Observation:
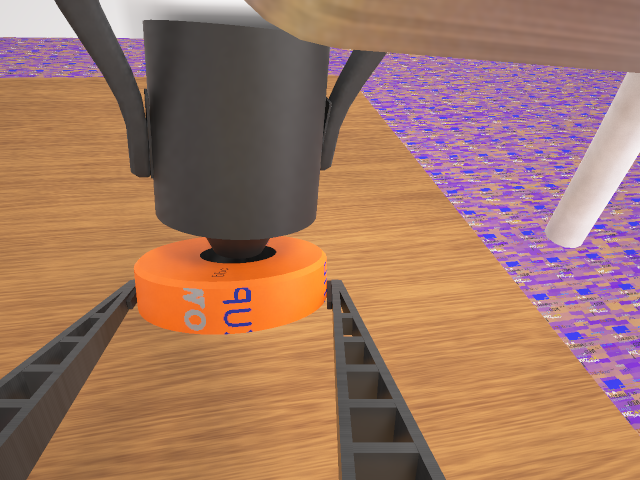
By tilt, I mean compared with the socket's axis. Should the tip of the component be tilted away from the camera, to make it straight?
No
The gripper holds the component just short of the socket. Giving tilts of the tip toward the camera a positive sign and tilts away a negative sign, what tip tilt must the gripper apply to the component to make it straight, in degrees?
+10°
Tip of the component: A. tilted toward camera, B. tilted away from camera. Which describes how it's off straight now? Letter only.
B
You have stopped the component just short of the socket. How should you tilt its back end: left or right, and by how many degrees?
Left, 3°
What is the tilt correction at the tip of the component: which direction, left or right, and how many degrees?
Right, 3°
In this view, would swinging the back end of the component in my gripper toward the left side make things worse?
No
